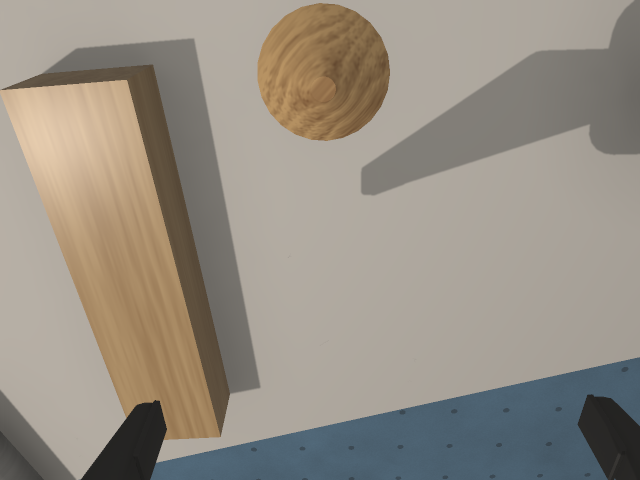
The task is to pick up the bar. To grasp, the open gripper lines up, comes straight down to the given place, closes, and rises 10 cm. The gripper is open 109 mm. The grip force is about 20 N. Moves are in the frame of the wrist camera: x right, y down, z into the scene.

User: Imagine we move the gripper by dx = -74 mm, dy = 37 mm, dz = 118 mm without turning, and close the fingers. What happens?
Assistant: It's held firmly, and lifts cleanly.

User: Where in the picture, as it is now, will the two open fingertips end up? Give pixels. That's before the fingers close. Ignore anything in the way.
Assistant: (91, 404) and (308, 401)

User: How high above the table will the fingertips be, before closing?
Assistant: 12 mm
